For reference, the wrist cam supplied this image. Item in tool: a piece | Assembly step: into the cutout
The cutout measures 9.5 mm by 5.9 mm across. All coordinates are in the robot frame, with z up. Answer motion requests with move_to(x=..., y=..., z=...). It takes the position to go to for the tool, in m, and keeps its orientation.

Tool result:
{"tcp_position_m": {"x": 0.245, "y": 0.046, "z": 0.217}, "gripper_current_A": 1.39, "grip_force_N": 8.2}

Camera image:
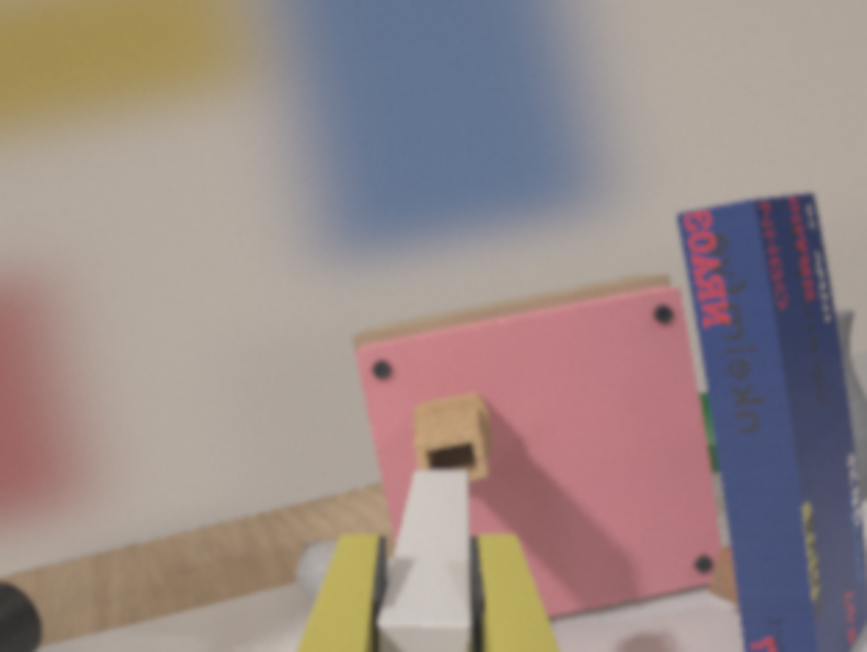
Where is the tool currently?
{"x": 0.245, "y": 0.046, "z": 0.217}
